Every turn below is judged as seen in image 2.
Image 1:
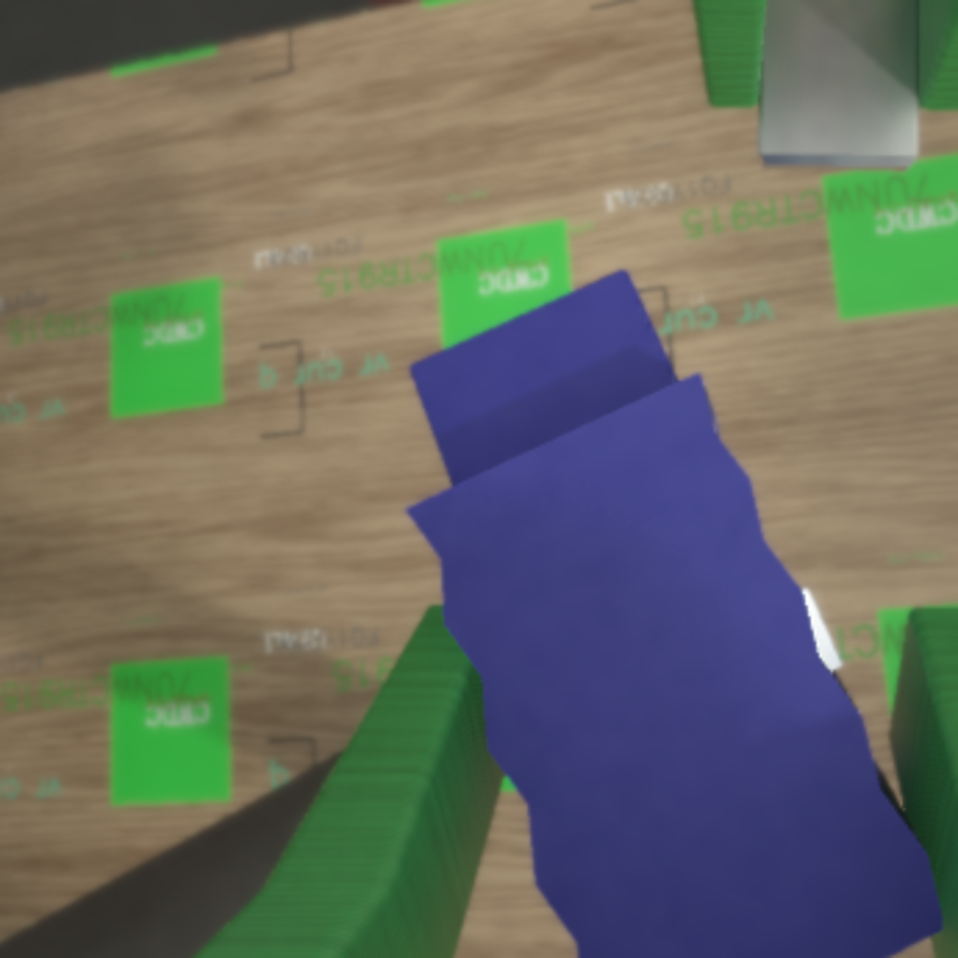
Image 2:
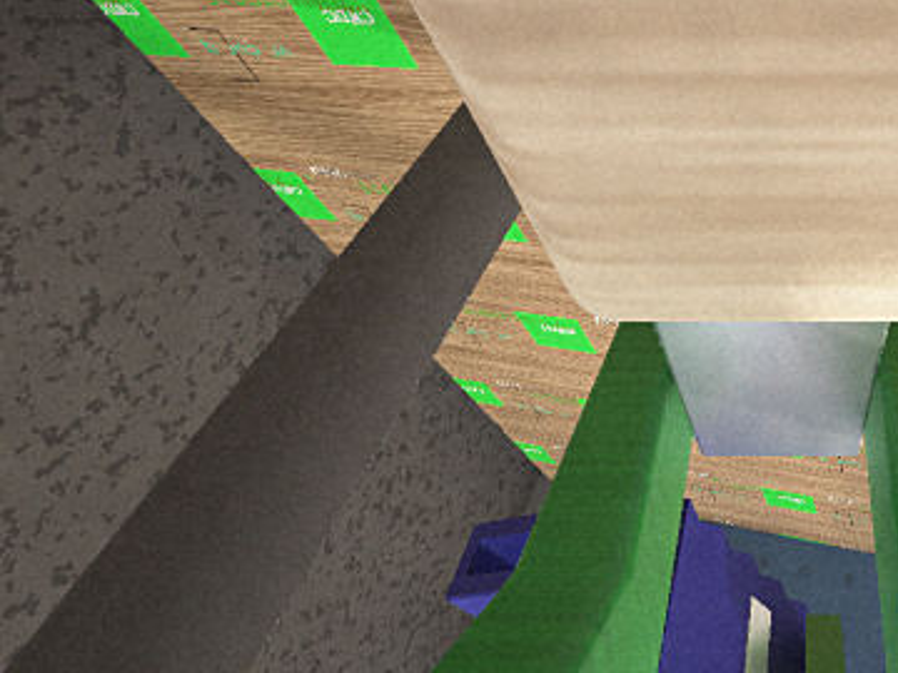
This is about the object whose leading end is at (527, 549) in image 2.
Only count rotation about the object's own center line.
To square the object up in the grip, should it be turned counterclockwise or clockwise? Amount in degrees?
counterclockwise, 3°
